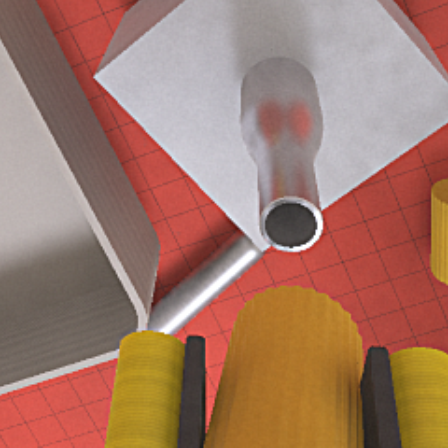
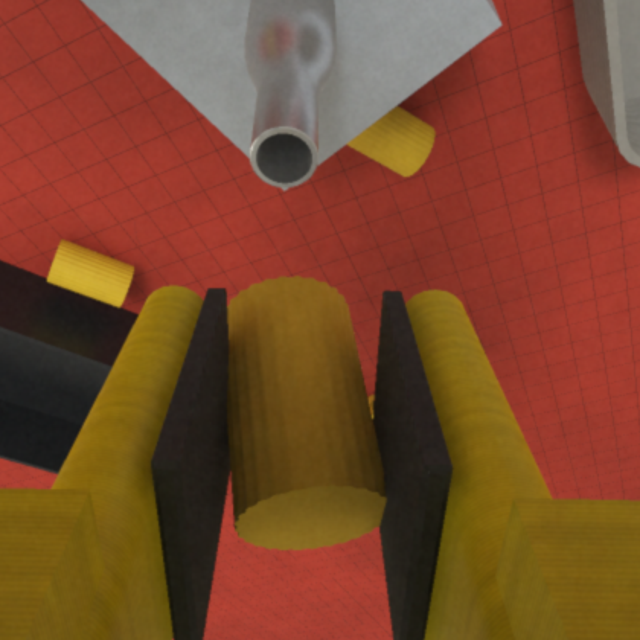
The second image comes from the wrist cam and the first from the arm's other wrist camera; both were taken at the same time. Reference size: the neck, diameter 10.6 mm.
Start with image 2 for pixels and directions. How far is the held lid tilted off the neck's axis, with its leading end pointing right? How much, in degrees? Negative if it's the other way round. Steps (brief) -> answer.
Leading end at [285, 320]
20 mm back along its center line: [304, 461]
If it were straight, that would be at [279, 454]
The difference has a component of 25.9 px right
At about 9.22 px/mm, that's 25.9 / 9.22 = 2.8 mm
Its back end leans asin(2.8 / 20) = 8° that way, so its leading end points left
Answer: -8
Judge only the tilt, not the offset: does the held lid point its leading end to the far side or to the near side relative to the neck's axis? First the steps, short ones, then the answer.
Leading end at [285, 320]
20 mm back along its center line: [304, 461]
If it were straight, that would be at [279, 454]
The difference has a component of 7.1 px to the far side
At about 4.98 px/mm, that's 7.1 / 4.98 = 1.4 mm
Its back end leans asin(1.4 / 20) = 4° that way, so its leading end points to the near side
Answer: Near side
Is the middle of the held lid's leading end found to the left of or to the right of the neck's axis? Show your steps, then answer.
Leading end at [285, 320], neck at [284, 159]
Gap along the axis ≈ 31.0 mm
Pushed straight on, it lands at [291, 178]
Its miss has a component of 8.2 px right
Scale that way ≈ 6.46 px/mm
Offset = 8.2 / 6.46 = 1.3 mm
Answer: Right
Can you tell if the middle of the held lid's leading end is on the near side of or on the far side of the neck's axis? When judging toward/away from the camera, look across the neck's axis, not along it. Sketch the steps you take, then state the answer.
Image 2: leading end at [285, 320], neck at [284, 159]
Image 1: leading end at [296, 343], neck at [290, 225]
Let g be the gap along the axis, d the offset away from image 2's camera, and s the offset to the right in image 2
s ≈ 1.3 mm
In image 2 it looks 19.5 mm out along the axis: 0.54 g + 0.84 d - 0.01 s = 19.5
In image 1 it looks 14.2 mm out along the axis: 0.55 g - 0.82 d - 0.15 s = 14.2
Solving: g = 31.0 mm, d = 3.3 mm
Answer: Far side
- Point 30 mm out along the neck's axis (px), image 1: [303, 359]
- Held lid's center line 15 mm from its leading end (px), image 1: [286, 432]
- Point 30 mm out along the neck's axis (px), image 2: [276, 295]
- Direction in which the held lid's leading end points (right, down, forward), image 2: [-0.12, -0.81, 0.57]
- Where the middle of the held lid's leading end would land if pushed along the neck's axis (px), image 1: [285, 207]
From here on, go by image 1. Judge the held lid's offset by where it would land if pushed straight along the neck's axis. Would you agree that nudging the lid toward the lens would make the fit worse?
Yes
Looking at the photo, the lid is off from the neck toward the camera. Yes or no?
Yes
